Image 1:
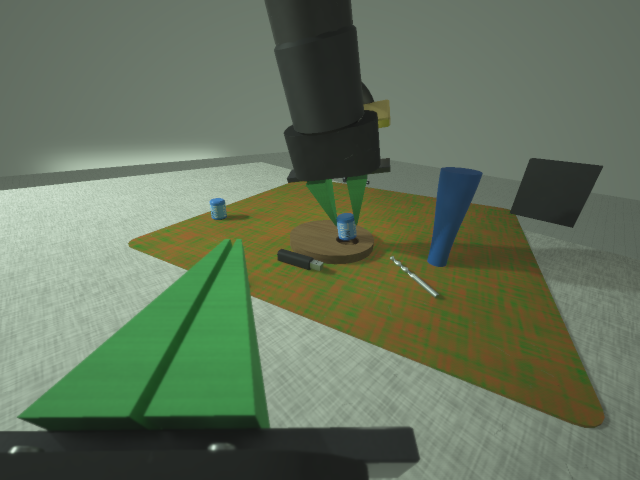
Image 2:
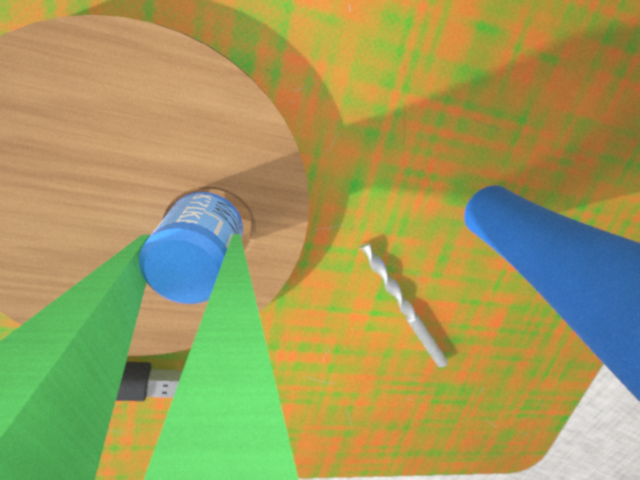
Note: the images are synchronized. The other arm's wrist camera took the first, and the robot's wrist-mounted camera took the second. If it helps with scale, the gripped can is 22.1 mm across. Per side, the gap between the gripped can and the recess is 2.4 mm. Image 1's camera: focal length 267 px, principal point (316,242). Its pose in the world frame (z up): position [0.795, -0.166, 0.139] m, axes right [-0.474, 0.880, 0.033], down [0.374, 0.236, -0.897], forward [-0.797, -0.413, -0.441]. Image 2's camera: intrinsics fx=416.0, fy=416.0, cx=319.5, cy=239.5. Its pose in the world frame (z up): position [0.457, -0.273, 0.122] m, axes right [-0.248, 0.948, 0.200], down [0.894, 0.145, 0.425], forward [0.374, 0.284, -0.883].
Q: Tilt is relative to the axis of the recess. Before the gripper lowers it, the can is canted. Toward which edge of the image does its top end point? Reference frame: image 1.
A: Left
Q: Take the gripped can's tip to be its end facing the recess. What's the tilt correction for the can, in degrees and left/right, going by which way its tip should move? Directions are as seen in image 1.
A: 11° left
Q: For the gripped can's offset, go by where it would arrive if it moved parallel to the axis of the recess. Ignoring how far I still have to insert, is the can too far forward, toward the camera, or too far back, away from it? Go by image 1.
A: It's too far back.
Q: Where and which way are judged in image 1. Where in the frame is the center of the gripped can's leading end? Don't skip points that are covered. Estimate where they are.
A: (347,237)
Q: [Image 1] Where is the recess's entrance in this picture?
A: (347,239)
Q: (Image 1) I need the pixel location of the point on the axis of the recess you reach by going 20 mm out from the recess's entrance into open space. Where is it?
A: (348,224)
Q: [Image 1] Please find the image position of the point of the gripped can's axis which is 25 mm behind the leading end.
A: (345,218)
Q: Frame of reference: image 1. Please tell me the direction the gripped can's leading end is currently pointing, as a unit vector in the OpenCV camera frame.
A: [0.16, 0.89, 0.42]
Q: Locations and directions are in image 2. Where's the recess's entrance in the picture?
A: (209,230)
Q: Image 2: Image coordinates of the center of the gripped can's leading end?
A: (208,223)
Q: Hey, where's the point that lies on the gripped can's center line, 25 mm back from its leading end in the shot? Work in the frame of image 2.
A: (185,264)
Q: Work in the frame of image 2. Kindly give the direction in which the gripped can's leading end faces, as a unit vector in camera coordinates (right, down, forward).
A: [-0.01, -0.46, 0.89]
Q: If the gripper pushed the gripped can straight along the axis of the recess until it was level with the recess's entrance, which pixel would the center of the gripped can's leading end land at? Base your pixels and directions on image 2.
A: (208,220)
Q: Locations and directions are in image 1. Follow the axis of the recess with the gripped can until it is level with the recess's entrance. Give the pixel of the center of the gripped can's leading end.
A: (347,238)
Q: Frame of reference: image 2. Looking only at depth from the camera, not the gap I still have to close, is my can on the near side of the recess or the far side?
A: It's on the near side.
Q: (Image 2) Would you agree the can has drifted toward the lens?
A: Yes
